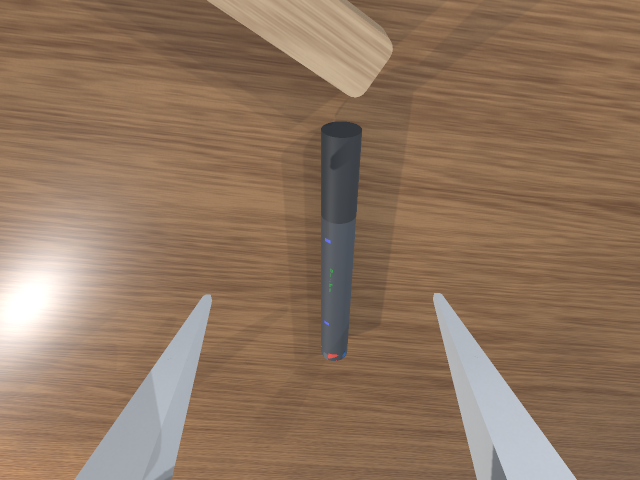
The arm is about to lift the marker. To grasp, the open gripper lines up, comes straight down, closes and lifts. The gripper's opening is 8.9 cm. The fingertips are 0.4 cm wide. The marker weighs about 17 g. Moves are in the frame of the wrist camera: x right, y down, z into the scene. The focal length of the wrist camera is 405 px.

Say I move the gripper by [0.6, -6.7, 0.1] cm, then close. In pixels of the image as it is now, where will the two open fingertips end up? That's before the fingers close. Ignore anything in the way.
[227, 129] and [448, 127]

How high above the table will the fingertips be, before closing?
0.4 cm

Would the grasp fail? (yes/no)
no

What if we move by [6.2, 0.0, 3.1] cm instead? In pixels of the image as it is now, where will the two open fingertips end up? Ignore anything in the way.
[358, 288] and [544, 286]

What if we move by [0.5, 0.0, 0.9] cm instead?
[229, 294] and [440, 292]
